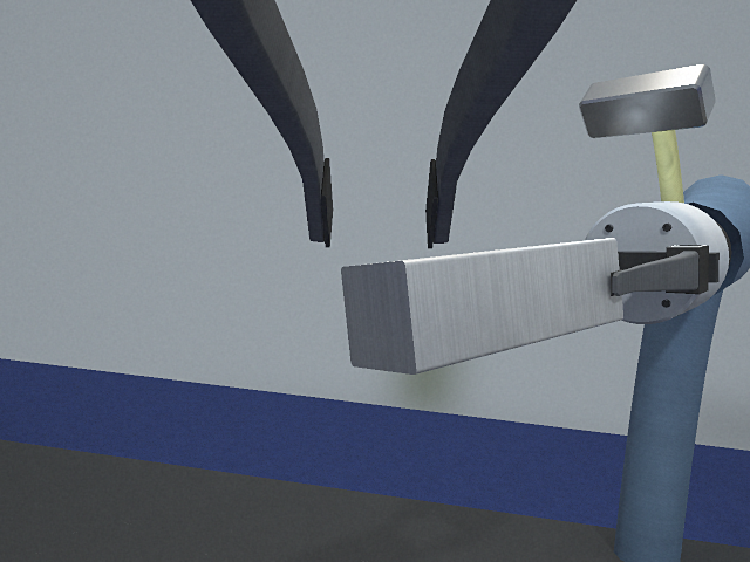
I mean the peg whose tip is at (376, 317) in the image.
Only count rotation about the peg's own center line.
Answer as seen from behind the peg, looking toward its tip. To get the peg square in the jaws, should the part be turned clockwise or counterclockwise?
counterclockwise
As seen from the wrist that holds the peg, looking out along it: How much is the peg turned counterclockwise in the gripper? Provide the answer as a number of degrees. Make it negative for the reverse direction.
-5.9
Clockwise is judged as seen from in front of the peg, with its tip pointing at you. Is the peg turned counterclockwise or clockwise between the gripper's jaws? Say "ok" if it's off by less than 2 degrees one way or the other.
counterclockwise
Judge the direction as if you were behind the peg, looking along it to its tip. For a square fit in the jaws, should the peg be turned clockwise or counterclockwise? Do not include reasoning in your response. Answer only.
counterclockwise
